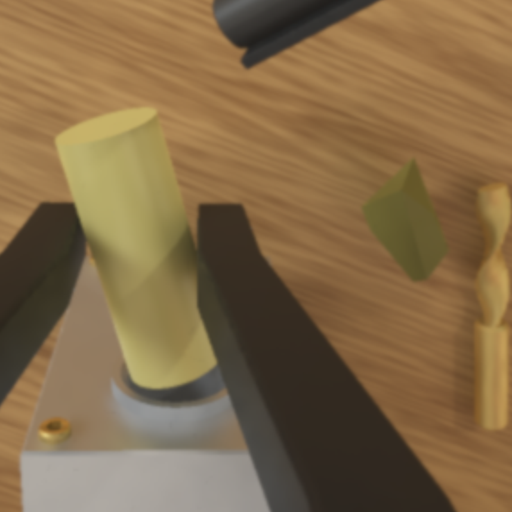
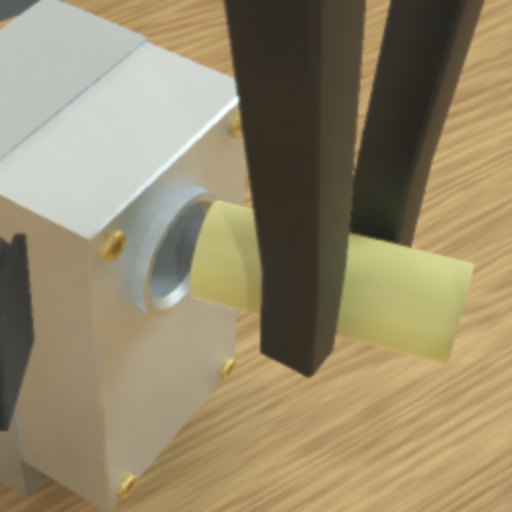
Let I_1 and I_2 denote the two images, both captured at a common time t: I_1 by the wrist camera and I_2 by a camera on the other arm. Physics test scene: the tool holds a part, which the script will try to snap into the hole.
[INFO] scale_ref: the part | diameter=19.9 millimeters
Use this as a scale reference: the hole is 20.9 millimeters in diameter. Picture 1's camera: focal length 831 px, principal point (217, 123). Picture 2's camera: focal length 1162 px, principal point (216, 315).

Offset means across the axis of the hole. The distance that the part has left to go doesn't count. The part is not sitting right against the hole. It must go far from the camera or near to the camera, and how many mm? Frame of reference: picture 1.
Far from the camera, by 5 mm.
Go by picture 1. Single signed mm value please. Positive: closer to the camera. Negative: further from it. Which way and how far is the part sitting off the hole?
5
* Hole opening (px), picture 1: (177, 369)
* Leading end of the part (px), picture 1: (177, 358)
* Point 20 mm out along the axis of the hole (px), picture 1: (177, 282)
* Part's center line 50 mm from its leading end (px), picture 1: (107, 129)
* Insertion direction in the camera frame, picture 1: [-0.01, 0.97, 0.25]
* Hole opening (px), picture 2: (183, 255)
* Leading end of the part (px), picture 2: (206, 249)
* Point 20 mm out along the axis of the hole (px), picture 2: (267, 296)
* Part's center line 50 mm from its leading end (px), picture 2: (456, 313)
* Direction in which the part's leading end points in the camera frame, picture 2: [-0.95, -0.25, 0.18]
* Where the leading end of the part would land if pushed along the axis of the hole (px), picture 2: (184, 239)
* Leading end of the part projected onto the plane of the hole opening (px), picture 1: (177, 381)
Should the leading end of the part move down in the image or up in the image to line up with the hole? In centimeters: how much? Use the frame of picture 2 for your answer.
Down, 0.3 cm
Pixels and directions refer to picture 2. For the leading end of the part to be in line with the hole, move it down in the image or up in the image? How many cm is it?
Down, 0.3 cm
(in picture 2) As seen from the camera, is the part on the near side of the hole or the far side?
near
